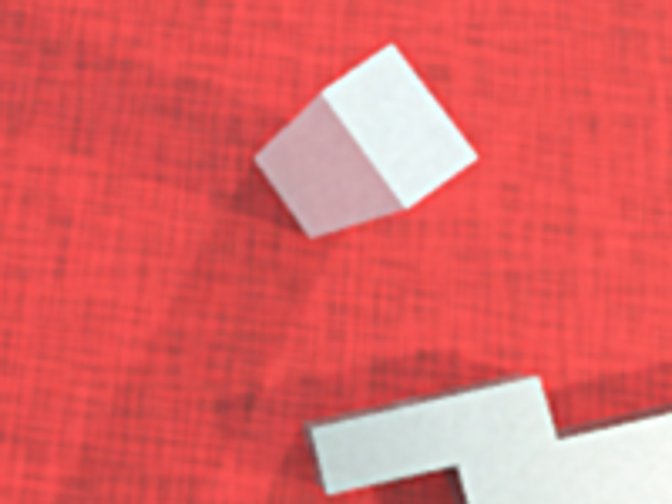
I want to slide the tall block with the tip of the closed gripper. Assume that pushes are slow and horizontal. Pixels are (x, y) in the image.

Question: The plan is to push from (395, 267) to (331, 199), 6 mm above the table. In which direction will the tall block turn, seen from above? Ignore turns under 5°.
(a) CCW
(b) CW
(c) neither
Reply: c
